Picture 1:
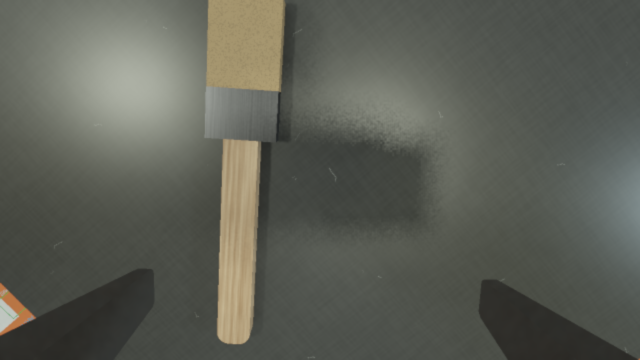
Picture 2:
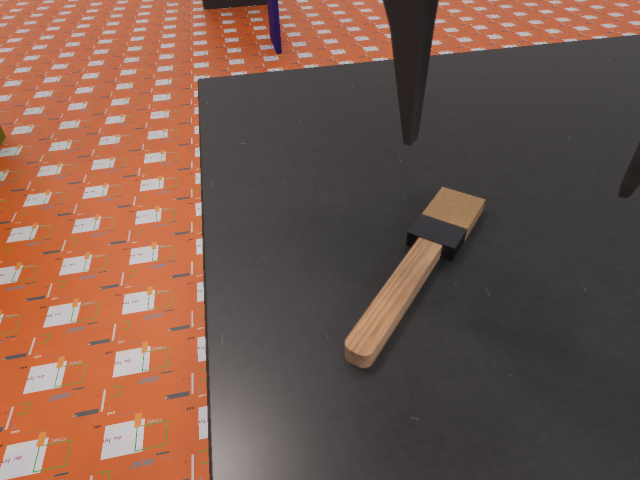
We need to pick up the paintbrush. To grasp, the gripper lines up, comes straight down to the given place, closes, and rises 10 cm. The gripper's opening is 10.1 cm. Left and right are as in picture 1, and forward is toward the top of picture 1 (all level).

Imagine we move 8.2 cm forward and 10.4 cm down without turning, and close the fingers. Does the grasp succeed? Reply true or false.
false

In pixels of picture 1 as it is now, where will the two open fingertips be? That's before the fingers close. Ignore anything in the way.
[221, 54] and [417, 60]

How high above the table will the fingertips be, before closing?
0.5 cm

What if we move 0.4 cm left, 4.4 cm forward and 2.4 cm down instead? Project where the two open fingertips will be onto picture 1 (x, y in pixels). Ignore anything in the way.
[159, 138] and [450, 147]
